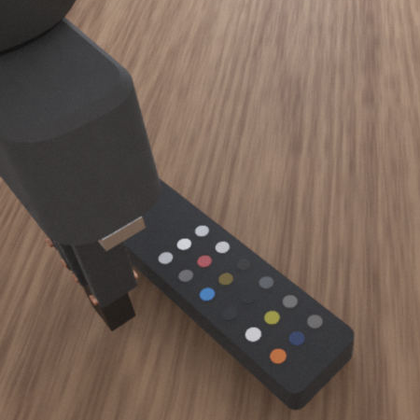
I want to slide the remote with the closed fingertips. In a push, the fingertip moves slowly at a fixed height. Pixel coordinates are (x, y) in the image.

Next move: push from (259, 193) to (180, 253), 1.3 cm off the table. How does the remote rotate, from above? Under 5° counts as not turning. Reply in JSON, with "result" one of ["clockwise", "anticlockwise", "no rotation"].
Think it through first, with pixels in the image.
In the image, it goes mostly left.
The center of mass is at (211, 275). Projected to the push's height, it's at (210, 270).
The push's line passes above the center of mass.
Pushing left, above the center of mass, turns it counterclockwise.
Answer: {"result": "anticlockwise"}
